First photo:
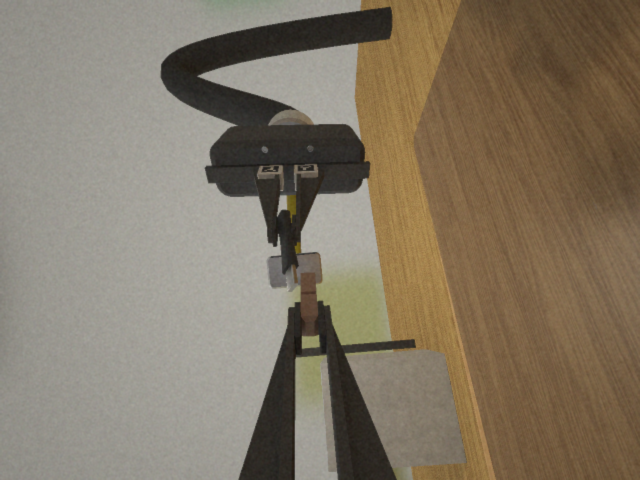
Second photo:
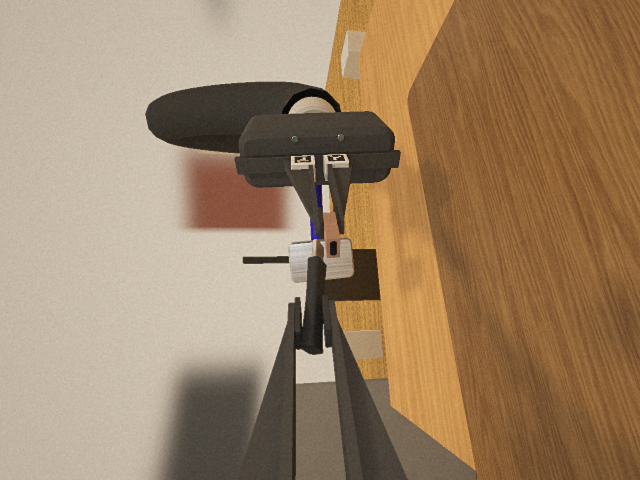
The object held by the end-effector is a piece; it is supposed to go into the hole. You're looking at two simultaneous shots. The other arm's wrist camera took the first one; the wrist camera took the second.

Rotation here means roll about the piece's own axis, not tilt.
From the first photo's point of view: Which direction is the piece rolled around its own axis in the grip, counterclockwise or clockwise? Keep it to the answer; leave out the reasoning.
clockwise
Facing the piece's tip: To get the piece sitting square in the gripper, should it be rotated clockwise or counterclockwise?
counterclockwise
